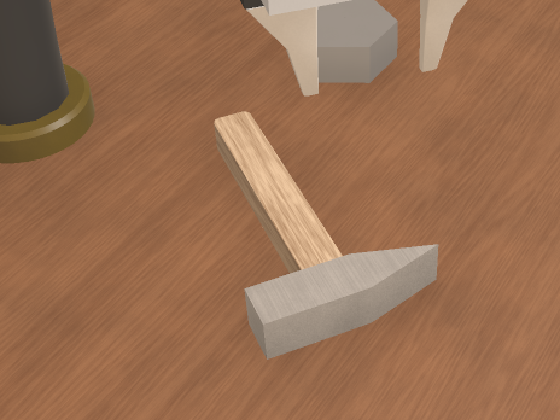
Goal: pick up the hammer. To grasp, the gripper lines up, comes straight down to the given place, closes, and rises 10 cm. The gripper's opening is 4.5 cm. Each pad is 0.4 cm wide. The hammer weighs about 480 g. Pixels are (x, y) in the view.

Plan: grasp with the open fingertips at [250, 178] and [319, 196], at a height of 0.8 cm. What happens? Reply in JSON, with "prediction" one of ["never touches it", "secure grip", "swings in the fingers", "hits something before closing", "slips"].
{"prediction": "hits something before closing"}
